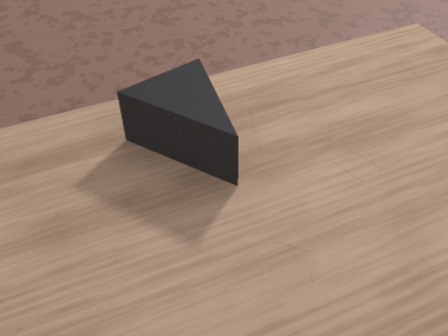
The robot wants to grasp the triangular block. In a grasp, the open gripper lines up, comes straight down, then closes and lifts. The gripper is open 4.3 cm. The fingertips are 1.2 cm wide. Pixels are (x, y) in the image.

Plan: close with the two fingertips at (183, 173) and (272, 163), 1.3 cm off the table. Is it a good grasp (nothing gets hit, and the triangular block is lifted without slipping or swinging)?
Yes.
